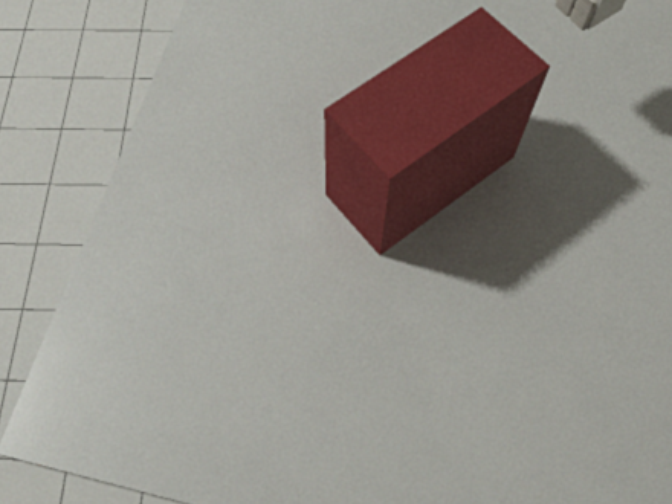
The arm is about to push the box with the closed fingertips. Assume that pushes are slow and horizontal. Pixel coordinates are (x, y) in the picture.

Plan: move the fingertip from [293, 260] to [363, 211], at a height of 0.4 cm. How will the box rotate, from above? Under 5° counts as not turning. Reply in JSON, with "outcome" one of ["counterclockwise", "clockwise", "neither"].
{"outcome": "neither"}
